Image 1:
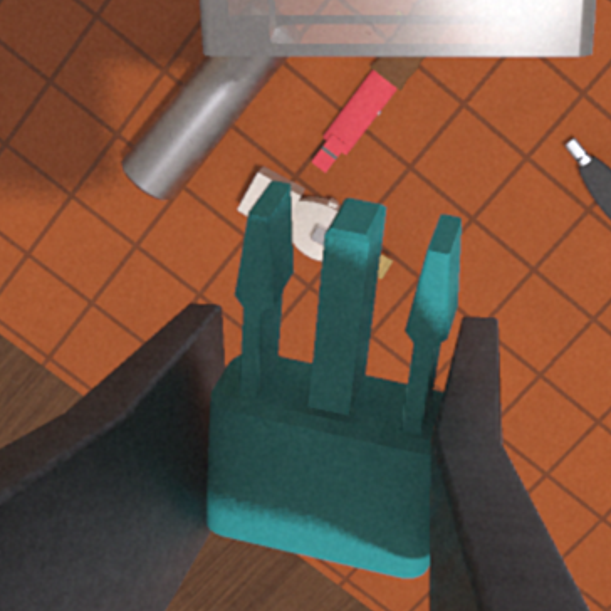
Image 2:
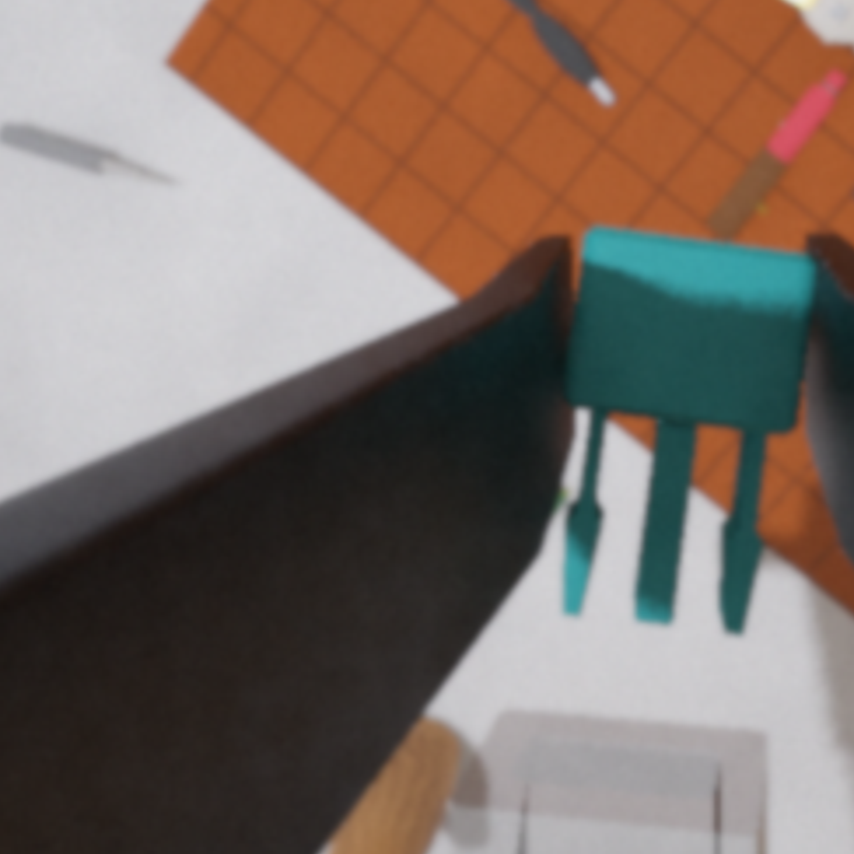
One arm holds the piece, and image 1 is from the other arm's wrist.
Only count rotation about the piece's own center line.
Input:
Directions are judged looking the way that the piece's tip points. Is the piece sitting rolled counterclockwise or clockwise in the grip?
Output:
Counterclockwise
